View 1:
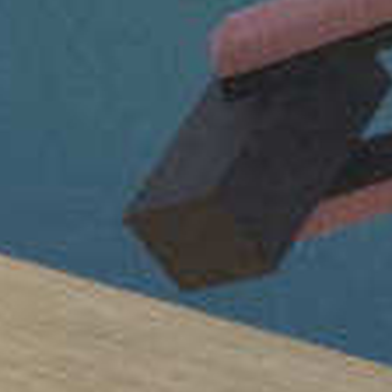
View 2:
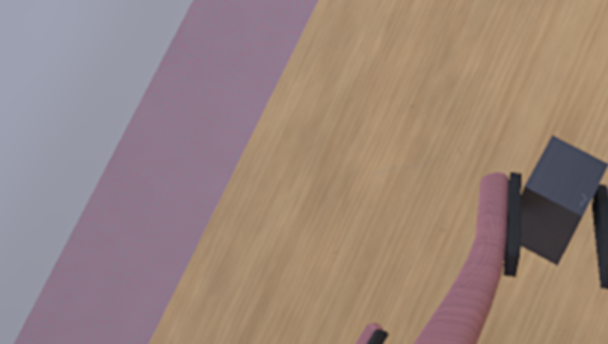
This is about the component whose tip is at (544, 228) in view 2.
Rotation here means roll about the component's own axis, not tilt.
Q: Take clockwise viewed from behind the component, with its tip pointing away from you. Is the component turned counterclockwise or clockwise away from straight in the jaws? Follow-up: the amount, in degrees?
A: Clockwise, 22 degrees
